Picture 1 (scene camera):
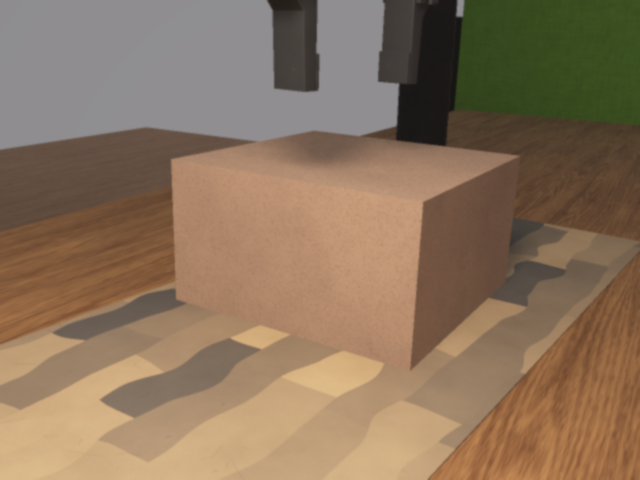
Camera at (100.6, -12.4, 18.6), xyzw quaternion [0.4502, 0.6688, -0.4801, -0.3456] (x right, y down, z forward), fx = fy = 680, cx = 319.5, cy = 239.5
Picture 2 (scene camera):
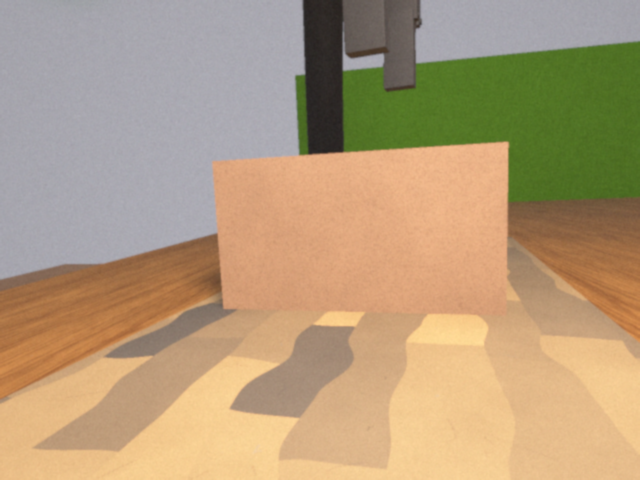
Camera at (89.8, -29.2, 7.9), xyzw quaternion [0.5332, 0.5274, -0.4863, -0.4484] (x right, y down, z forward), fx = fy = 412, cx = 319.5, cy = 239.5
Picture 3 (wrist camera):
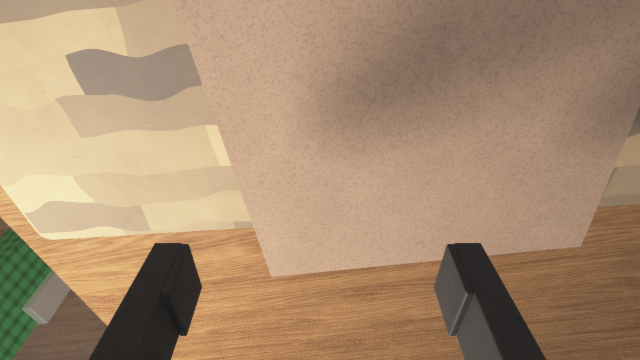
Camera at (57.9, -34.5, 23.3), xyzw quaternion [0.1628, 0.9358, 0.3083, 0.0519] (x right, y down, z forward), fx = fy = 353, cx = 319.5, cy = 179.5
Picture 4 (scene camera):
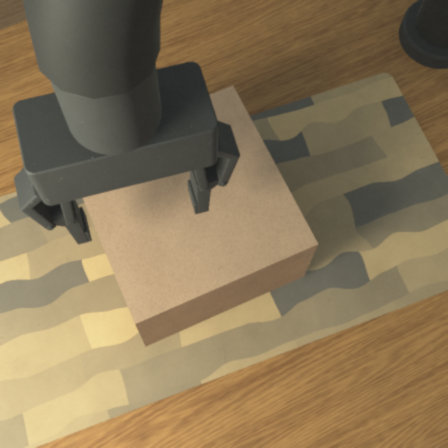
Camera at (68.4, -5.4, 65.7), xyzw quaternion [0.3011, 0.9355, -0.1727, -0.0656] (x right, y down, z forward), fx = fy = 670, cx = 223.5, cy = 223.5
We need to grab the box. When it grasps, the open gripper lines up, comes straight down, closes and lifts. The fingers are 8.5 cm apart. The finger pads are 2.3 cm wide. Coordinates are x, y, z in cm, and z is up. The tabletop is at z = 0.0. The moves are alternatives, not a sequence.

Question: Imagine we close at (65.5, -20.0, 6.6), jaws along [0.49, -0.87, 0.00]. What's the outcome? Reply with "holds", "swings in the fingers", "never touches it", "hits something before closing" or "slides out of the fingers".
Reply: slides out of the fingers

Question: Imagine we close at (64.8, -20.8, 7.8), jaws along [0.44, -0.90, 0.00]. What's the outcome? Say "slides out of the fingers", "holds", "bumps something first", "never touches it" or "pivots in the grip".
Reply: slides out of the fingers
